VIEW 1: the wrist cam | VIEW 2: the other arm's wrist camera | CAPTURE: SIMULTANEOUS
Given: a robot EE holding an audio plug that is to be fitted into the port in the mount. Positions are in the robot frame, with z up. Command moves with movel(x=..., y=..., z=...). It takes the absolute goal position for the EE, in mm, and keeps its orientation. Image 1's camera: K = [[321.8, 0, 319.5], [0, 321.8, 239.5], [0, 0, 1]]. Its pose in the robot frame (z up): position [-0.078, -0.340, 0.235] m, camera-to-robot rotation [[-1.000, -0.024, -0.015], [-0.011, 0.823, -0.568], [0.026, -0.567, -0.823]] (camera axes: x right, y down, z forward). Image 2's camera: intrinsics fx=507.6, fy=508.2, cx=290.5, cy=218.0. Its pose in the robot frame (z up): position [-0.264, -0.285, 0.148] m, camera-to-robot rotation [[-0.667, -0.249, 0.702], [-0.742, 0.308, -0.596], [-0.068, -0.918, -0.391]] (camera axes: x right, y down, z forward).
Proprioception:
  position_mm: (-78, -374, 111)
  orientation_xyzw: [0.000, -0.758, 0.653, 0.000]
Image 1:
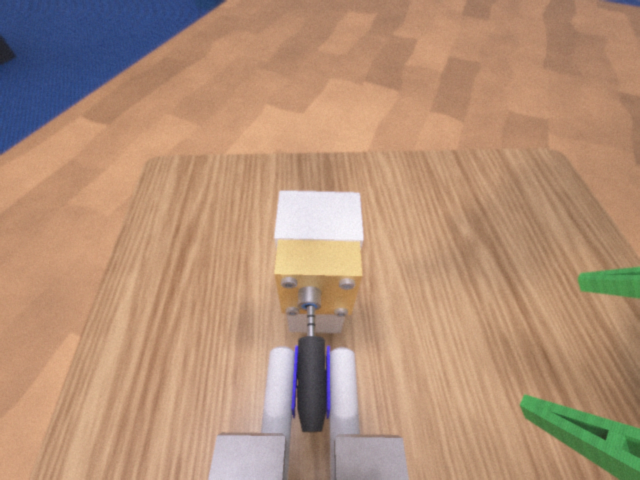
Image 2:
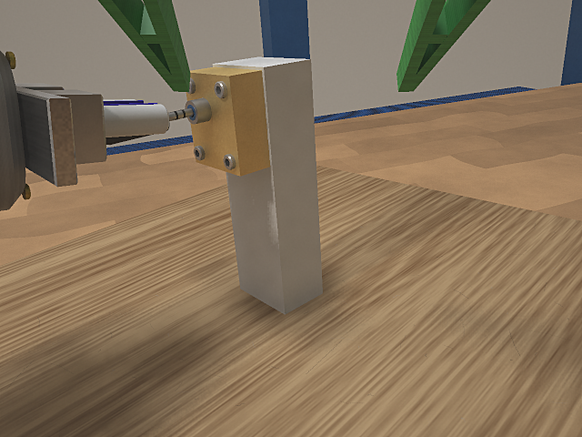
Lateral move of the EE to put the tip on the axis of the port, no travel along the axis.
movel(x=-77, y=-374, z=111)
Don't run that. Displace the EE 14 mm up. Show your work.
Now at (-78, -374, 111)
Move by (0, 0, 14)
x: -78 + 0 = -78
y: -374 + 0 = -374
z: 111 + 14 = 125
Answer: movel(x=-78, y=-374, z=125)
